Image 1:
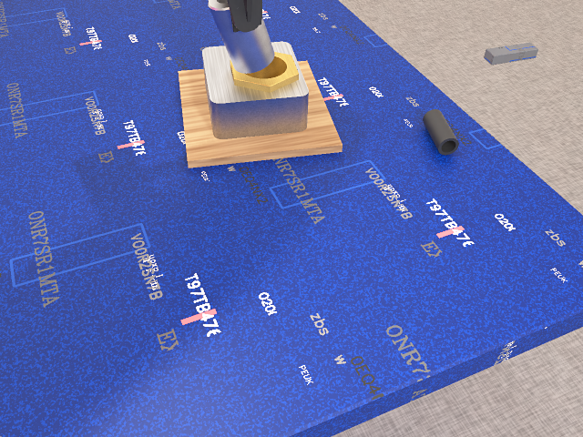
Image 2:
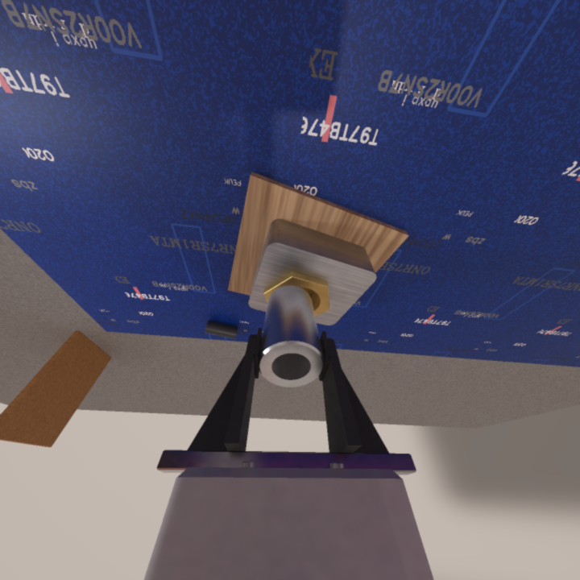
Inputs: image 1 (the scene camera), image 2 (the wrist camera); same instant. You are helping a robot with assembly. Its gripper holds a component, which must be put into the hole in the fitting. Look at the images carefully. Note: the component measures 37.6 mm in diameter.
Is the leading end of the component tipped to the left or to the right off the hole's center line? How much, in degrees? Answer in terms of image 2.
left, 2°

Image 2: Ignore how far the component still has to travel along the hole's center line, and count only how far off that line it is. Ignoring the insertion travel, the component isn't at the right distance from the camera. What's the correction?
Move it farther from the camera.

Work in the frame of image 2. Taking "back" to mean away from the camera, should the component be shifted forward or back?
back

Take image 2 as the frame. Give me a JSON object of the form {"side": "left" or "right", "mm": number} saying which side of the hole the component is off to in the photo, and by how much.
{"side": "left", "mm": 7.3}

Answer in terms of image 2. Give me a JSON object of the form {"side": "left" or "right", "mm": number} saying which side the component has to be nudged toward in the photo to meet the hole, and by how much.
{"side": "right", "mm": 7.3}

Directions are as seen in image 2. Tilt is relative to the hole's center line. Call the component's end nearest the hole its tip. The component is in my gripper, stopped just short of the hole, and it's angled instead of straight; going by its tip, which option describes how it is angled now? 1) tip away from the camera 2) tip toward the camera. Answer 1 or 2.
1
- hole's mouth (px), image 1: (263, 66)
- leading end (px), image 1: (253, 59)
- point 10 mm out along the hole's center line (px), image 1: (263, 56)
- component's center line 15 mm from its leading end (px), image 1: (248, 44)
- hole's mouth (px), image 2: (298, 302)
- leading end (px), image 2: (289, 305)
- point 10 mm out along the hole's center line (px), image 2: (298, 310)
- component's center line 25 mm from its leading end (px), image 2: (290, 324)
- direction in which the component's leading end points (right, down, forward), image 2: [-0.02, -0.47, 0.88]
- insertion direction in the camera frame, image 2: [0.02, -0.71, 0.70]
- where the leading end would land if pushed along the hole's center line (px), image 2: (290, 292)
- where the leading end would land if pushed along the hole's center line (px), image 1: (254, 74)
